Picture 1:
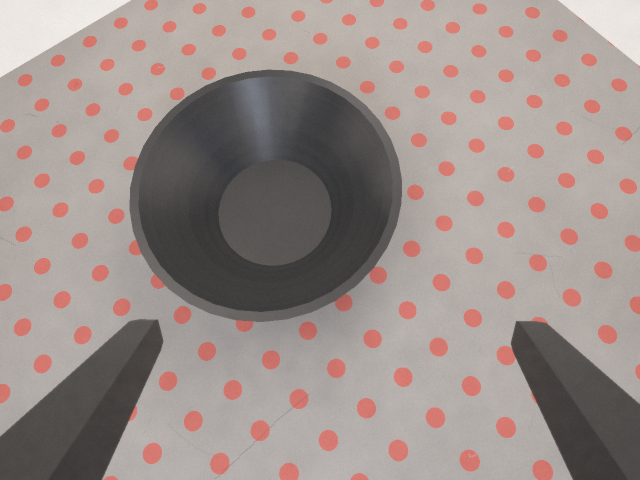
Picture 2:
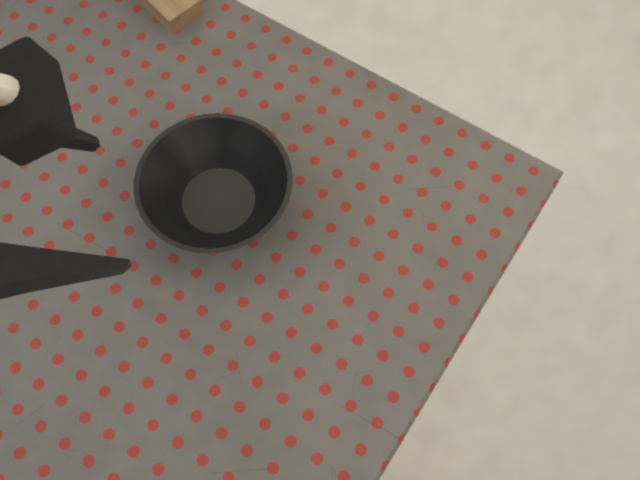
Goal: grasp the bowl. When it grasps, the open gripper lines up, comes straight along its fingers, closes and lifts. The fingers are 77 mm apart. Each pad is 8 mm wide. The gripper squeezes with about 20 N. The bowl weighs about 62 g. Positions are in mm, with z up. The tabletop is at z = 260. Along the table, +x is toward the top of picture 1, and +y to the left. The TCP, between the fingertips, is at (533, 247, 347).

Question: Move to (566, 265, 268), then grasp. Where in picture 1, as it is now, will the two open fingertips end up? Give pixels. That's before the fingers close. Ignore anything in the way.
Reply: (198, 267) and (382, 267)

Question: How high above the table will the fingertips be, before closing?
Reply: 8 mm

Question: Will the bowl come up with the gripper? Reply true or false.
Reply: false
